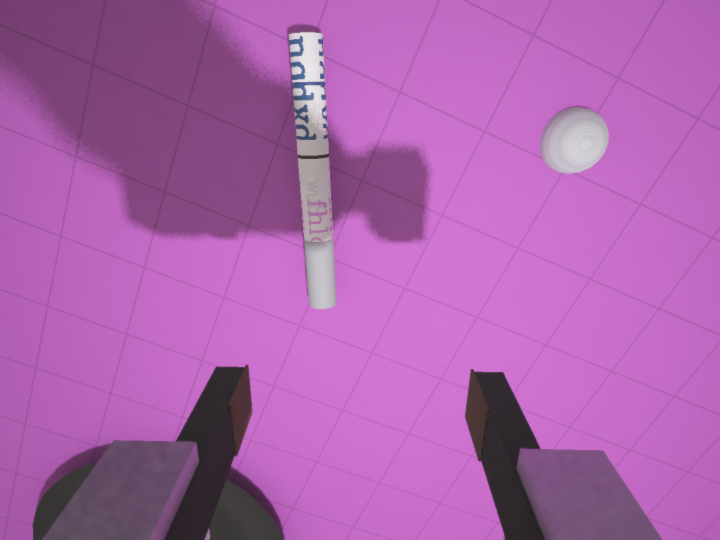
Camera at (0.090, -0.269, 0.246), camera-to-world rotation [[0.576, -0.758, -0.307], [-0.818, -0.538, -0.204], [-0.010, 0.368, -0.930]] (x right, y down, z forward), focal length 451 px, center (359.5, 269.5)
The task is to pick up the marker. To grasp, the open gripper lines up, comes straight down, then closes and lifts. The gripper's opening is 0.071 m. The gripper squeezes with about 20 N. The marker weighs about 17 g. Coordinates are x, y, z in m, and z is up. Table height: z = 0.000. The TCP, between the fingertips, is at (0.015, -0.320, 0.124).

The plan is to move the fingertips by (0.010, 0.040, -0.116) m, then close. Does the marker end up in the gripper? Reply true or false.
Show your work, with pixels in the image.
Open fingertips: (246, 209) and (377, 212)
Their height above the table: 0.008 m
Way in: clear.
The fingers overlap it by 0.008 m from their tips.
Width at the pads: 0.015 m
Once gripped, the pads press on it head-on.
Weight: about 17 g
Center of mass: (315, 183), 0.015 m horizontally from the middle of where it's gripped
The pads can hold that.
Answer: true

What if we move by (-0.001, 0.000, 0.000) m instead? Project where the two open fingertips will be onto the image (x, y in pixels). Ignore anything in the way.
(248, 391) and (465, 395)

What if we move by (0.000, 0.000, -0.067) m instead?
(284, 300) and (437, 303)

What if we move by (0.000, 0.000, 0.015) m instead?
(238, 419) and (478, 424)

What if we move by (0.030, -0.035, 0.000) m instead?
(391, 379) and (611, 383)

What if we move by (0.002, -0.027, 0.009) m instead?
(320, 441) and (542, 446)

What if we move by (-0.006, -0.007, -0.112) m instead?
(302, 279) and (427, 282)

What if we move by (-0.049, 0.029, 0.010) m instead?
(90, 464) and (307, 469)
